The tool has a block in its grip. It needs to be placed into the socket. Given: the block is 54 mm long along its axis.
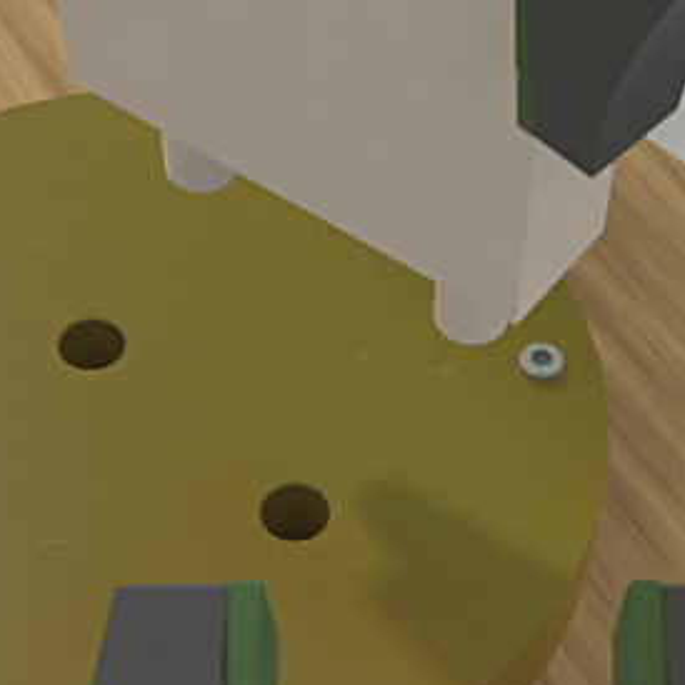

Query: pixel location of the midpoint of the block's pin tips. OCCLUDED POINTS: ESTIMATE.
(332, 243)

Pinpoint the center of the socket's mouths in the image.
(190, 425)

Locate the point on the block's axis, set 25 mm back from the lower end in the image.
(328, 50)

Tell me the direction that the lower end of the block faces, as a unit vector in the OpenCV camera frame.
[-0.04, 0.48, 0.87]

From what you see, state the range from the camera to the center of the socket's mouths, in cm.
21.2 cm

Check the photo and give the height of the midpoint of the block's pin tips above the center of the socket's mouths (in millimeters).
27 mm

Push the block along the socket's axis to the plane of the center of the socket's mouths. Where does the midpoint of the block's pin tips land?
(337, 405)

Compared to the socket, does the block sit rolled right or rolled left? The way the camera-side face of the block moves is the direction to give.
right

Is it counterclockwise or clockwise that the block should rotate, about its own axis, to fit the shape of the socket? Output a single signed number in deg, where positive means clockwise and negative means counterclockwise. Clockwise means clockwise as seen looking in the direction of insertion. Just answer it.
9

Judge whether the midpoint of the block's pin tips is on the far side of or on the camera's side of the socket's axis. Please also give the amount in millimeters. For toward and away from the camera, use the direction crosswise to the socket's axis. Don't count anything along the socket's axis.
far side, 2 mm

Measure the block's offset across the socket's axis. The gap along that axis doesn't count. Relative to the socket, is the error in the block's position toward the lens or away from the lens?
Away from the lens

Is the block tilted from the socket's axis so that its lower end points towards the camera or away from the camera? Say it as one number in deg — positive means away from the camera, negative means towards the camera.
0

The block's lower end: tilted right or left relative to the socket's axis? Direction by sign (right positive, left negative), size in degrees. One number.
0
